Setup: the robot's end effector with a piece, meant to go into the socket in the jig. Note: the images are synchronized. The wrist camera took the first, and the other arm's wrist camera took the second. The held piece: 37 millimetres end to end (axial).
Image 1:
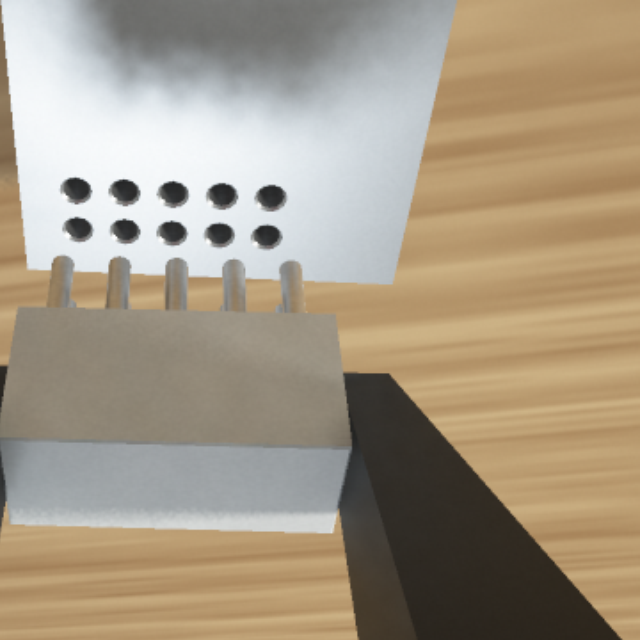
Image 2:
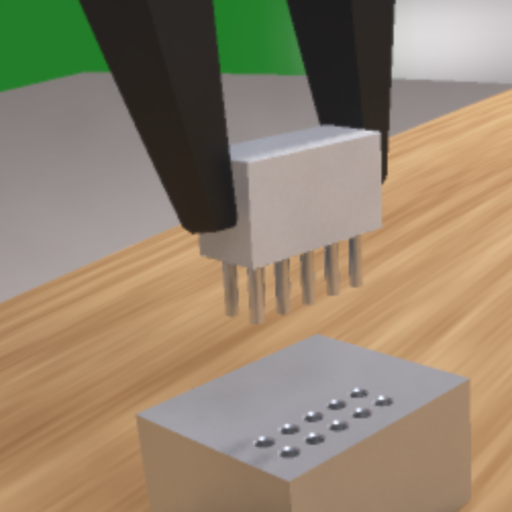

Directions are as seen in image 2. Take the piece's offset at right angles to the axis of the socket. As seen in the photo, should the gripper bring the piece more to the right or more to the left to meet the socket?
It should bring it more to the right.

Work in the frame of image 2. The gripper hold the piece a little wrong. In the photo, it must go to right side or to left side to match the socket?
Right side

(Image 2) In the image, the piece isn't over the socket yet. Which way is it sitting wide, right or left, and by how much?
Left, 4.6 mm

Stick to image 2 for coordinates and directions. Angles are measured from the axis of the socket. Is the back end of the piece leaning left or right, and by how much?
Right, 2°

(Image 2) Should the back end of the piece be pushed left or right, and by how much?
Left, 2°

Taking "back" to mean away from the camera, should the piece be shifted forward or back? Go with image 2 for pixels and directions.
forward
